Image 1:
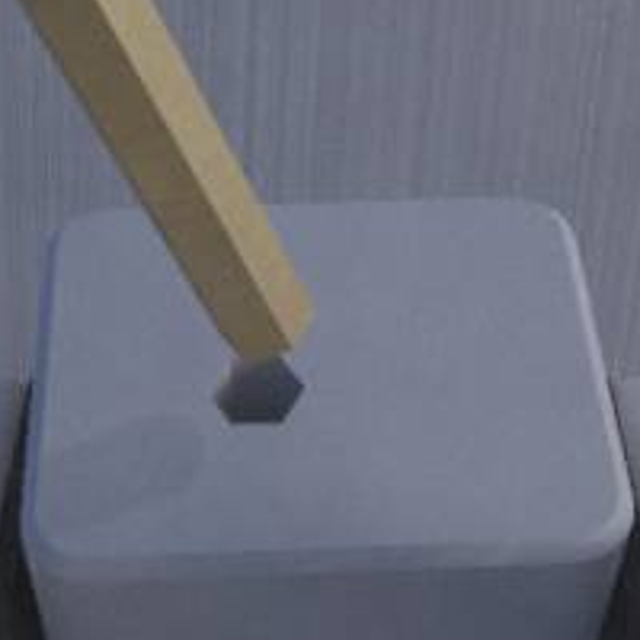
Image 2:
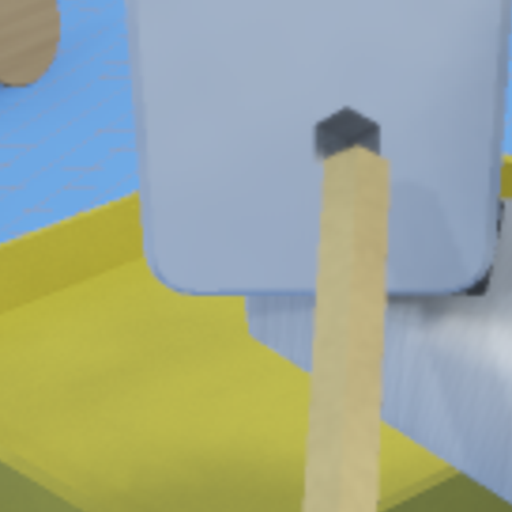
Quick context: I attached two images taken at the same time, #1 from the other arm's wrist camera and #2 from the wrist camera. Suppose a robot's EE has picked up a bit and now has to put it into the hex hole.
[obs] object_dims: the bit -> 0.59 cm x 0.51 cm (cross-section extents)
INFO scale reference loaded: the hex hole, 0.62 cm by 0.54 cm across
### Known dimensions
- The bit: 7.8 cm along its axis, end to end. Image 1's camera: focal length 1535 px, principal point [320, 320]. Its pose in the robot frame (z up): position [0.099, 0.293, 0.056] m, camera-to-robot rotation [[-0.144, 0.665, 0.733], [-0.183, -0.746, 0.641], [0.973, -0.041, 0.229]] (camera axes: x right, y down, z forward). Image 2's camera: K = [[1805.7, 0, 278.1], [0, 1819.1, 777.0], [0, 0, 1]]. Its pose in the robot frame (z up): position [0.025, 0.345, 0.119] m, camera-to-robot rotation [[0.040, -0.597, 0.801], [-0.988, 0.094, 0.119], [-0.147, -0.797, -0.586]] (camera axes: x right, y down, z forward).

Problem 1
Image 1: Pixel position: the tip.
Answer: [270, 328]
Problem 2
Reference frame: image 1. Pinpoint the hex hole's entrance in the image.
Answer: [255, 389]
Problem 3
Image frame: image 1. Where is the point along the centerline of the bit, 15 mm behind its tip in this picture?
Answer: [167, 146]
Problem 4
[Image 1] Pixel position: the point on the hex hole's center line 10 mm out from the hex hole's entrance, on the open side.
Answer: [251, 281]
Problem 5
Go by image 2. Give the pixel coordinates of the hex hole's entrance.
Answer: [346, 143]
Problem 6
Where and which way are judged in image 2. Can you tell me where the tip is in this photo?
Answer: [357, 170]
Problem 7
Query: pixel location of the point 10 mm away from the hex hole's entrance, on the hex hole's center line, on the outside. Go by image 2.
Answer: [347, 202]
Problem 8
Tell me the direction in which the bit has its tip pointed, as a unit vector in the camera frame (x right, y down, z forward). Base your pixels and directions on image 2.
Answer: [0.06, -0.90, 0.43]
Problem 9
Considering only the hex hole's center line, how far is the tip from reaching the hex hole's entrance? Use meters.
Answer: 0.0067 m
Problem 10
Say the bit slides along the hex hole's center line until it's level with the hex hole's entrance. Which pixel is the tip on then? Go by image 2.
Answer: [356, 131]
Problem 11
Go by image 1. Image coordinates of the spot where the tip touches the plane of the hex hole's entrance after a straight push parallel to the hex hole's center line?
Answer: [272, 398]
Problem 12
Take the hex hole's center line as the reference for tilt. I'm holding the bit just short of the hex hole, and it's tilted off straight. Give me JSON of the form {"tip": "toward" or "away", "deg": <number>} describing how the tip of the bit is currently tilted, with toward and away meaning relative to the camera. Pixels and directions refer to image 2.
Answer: {"tip": "toward", "deg": 20}
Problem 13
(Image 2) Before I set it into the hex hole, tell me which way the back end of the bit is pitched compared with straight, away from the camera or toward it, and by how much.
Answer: Away from the camera by 20°
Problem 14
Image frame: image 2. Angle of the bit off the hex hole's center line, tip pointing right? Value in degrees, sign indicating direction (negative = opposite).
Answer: +3
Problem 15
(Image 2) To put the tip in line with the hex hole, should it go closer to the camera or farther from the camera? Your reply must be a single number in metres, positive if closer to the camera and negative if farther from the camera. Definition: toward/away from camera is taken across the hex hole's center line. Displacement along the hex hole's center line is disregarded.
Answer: -0.0010
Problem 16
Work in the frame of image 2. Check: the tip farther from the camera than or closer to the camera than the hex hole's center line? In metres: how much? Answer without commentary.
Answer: 0.0010 m closer
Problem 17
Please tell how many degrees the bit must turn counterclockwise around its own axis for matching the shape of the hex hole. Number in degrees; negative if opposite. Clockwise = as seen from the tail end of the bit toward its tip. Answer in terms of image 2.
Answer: 0
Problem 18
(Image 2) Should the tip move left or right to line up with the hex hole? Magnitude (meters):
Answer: 0.0008 m left
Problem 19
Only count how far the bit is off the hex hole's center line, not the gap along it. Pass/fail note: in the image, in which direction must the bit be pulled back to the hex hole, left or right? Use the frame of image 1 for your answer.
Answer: Left
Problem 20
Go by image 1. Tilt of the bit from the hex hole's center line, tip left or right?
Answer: right
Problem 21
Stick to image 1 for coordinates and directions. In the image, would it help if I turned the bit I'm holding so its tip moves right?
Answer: No
